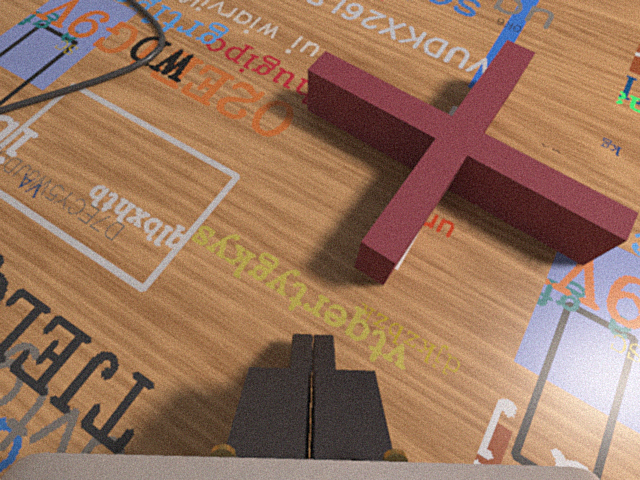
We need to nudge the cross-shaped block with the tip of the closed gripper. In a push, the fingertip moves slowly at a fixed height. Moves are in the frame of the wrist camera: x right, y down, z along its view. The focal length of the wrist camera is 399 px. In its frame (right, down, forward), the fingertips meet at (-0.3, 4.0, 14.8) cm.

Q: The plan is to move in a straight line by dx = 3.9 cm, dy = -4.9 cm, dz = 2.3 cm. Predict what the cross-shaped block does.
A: It slides along with almost no turn.

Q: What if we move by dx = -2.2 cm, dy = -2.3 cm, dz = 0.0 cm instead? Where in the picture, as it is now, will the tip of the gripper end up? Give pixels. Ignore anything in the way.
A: (254, 284)
